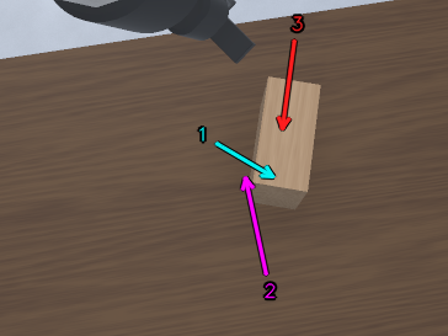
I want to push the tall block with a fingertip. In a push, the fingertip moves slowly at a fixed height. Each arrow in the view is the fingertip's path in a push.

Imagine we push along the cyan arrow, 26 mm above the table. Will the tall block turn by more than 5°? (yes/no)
yes
